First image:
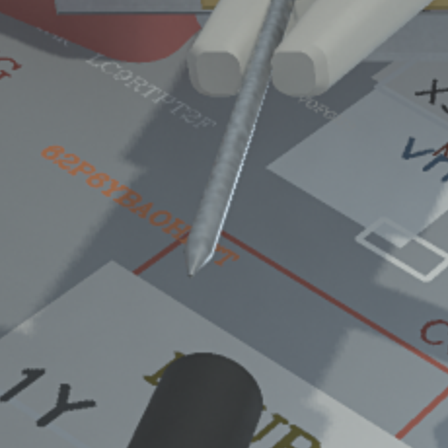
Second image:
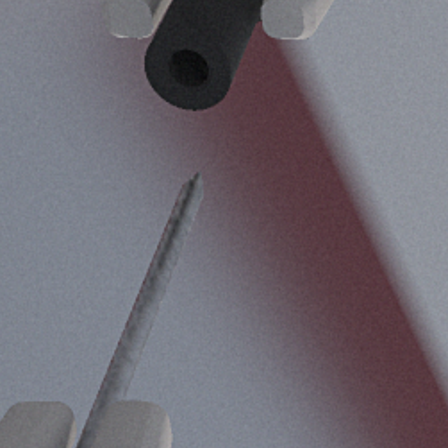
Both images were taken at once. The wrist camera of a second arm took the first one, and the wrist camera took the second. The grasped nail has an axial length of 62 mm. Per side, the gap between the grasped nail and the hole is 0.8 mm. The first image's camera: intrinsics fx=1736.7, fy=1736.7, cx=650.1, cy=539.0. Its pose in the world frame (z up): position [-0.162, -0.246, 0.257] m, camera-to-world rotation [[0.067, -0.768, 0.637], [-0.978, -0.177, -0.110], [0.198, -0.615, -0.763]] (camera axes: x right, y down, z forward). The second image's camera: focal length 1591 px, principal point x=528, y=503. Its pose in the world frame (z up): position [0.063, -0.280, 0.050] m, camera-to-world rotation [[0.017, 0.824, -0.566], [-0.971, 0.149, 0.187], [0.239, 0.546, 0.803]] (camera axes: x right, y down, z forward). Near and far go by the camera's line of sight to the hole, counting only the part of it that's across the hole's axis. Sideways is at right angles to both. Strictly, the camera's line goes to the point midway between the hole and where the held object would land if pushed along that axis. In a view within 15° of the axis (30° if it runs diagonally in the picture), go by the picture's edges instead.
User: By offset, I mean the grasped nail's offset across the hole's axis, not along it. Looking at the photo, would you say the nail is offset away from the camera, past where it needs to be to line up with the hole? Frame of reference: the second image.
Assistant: Yes
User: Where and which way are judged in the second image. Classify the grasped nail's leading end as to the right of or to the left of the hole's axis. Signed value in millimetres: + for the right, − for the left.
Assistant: +5
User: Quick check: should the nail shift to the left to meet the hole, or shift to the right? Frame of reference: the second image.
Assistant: It should shift to the left.
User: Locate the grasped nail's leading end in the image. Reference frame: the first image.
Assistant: x=190, y=276
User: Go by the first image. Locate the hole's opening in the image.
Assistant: x=211, y=397
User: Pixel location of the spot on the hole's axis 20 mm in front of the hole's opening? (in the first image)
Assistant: x=258, y=288
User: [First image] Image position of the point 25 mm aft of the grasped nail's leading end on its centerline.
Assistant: x=238, y=132
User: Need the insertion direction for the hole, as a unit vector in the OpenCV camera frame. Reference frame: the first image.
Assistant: [-0.01, 0.58, -0.82]
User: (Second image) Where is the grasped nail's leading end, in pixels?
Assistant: x=199, y=172
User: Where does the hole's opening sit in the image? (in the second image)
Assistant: x=187, y=70
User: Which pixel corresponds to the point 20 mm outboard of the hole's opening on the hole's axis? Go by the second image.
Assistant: x=141, y=169
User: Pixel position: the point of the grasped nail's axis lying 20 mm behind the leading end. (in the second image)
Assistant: x=152, y=292
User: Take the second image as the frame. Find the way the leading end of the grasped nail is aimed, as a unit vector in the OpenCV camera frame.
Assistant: [0.08, -0.71, 0.70]
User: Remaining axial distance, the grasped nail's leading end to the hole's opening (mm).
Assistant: 1 mm
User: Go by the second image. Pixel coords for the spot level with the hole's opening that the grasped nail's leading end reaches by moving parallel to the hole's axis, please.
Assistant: x=201, y=167
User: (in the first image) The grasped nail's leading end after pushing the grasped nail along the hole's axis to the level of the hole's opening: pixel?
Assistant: x=187, y=282
